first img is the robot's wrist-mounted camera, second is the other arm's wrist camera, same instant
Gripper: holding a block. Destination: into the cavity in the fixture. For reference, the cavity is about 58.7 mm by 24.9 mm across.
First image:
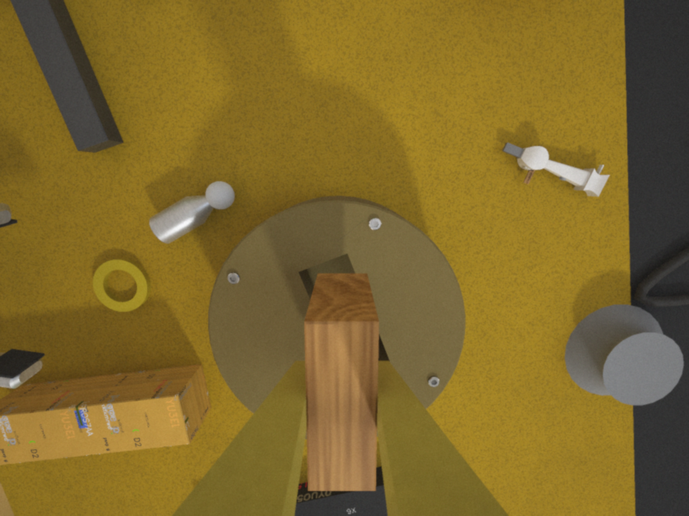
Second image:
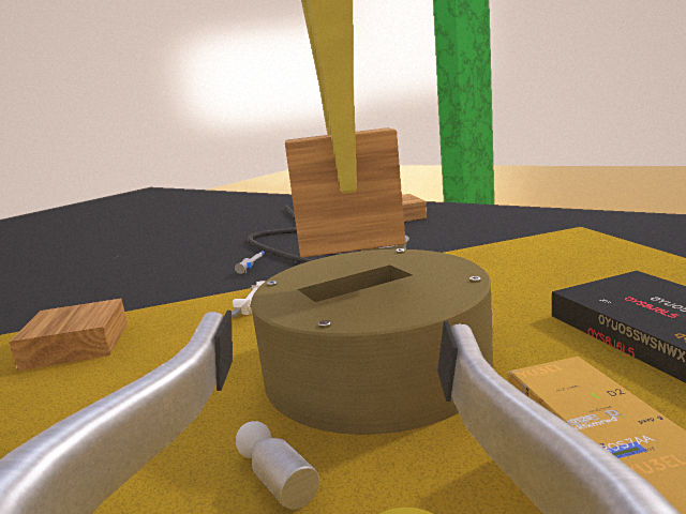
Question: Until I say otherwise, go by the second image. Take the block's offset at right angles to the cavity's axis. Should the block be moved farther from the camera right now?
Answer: Yes

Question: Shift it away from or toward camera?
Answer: Away

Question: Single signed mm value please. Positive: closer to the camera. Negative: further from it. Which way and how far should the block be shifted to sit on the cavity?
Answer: -1.2
